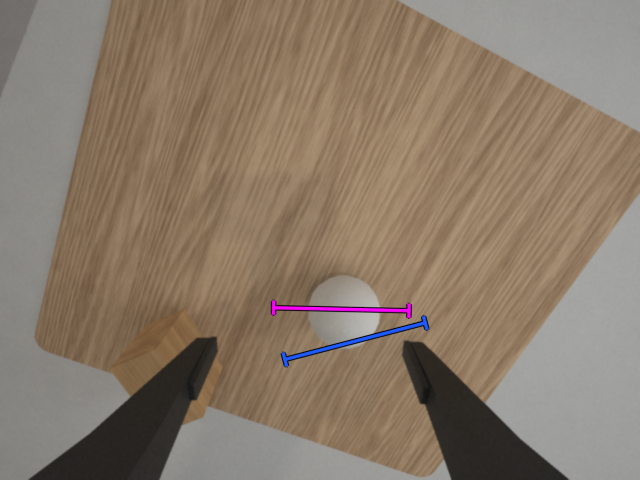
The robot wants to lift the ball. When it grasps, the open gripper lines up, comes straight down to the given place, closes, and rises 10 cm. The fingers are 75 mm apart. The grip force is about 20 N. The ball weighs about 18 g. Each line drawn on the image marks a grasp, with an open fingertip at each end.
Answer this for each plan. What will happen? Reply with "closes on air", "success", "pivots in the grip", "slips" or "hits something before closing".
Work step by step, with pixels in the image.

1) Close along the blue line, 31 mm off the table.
Open fingertips: (284, 359) and (425, 322)
Way in: clear.
The fingers overlap it by 6 mm from their tips.
They meet a corner or a slope.
That's too steep for friction to hold.
Answer: slips
